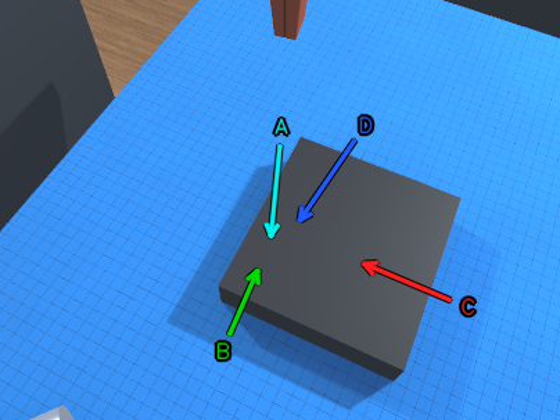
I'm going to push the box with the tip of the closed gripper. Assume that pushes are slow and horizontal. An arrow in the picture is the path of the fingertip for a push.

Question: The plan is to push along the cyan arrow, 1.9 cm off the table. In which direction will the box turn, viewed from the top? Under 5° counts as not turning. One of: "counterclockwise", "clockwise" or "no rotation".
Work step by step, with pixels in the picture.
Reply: The push goes from (279, 145) to (271, 236).
In the picture, it goes mostly down.
The center of mass is at (343, 248).
The push's line passes left of the center of mass.
Pushing down, left of the center of mass, turns it counterclockwise.
Answer: counterclockwise
